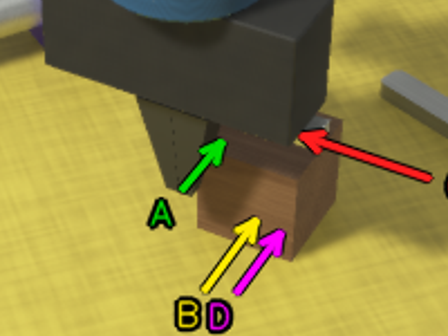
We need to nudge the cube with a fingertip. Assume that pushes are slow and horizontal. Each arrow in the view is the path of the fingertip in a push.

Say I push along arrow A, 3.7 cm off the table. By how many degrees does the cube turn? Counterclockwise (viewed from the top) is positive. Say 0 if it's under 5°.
-27
